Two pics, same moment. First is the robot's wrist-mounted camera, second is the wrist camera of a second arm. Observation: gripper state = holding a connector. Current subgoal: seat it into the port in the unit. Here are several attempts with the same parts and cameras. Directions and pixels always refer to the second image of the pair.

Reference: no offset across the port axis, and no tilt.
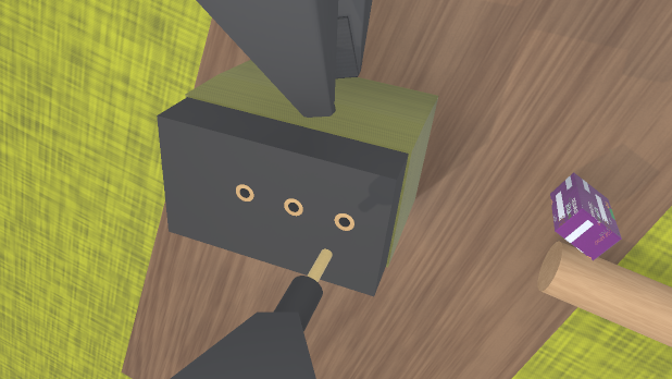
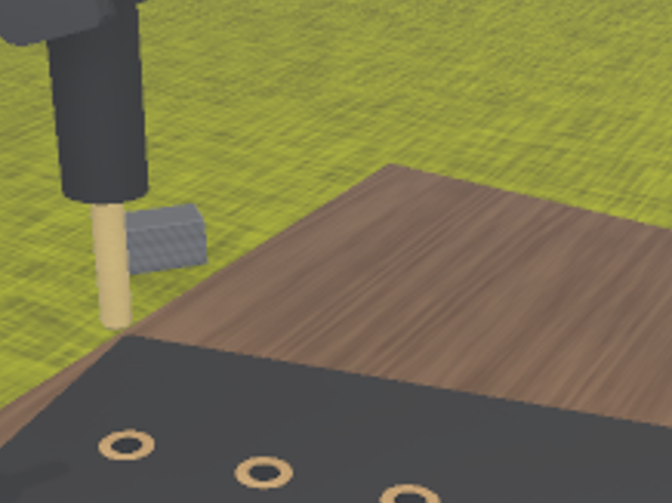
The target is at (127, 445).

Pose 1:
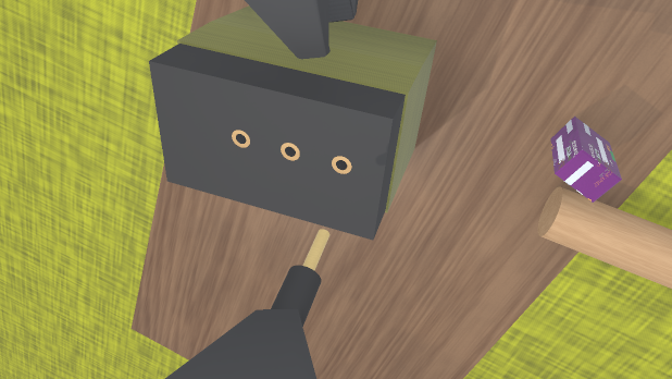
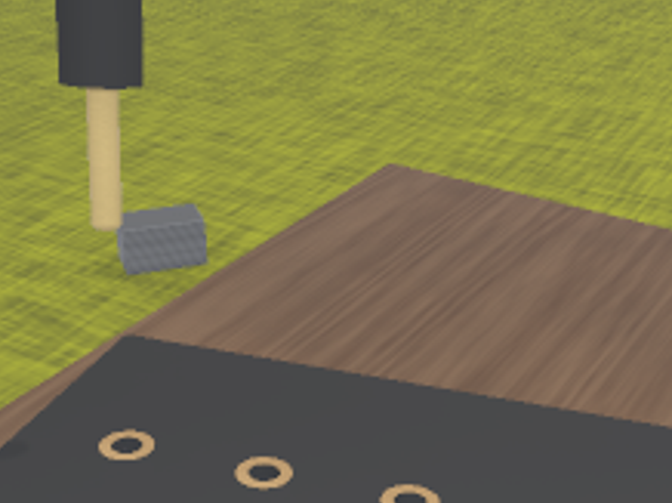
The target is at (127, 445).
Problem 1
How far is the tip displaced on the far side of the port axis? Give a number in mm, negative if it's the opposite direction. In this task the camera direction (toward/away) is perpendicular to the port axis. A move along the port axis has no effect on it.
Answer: 8
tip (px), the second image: (106, 228)
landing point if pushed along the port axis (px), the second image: (122, 416)

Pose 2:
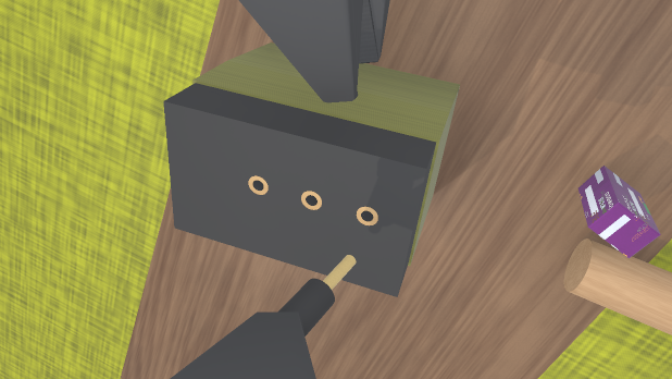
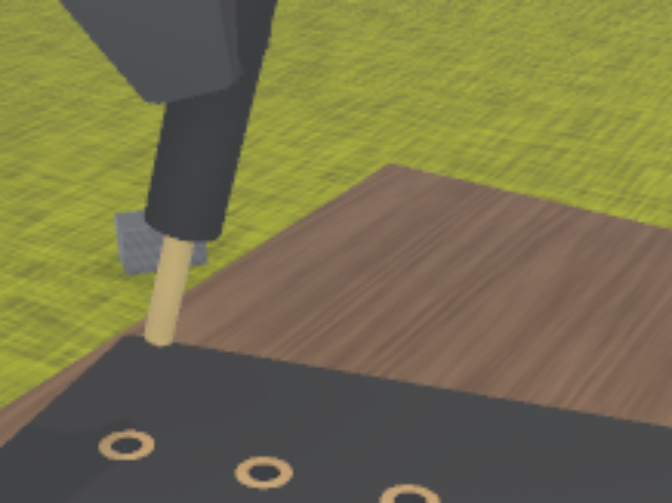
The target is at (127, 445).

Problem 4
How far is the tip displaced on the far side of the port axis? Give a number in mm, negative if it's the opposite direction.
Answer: 8
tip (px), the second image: (157, 341)
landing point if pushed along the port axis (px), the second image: (161, 413)

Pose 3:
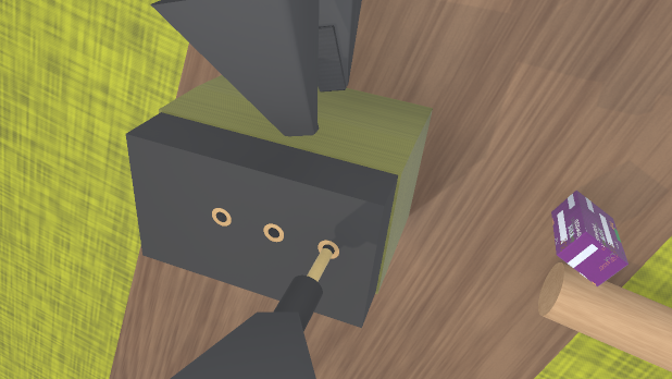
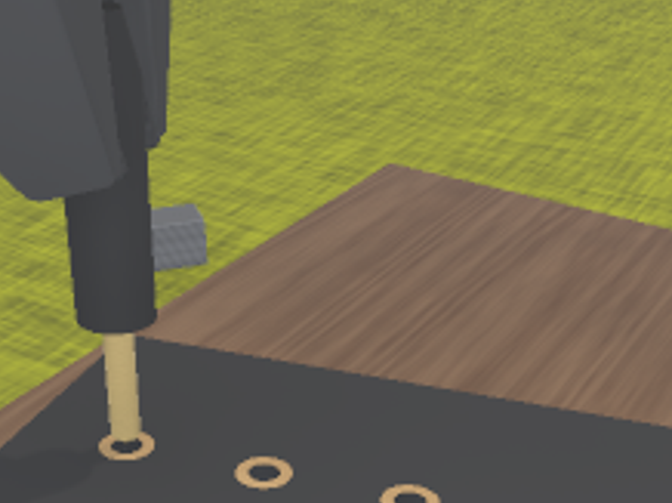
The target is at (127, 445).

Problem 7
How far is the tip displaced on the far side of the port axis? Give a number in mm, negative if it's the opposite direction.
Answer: 0
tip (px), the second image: (126, 436)
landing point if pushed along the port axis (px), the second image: (127, 445)

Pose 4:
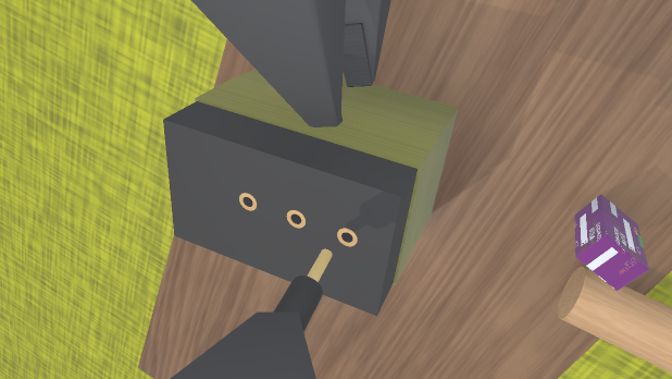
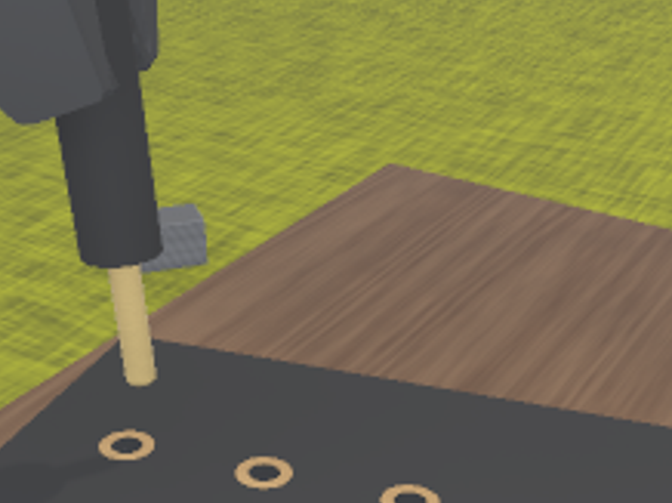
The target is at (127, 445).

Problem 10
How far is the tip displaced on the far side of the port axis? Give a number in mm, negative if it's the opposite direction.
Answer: -1
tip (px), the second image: (141, 381)
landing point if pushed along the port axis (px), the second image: (146, 448)
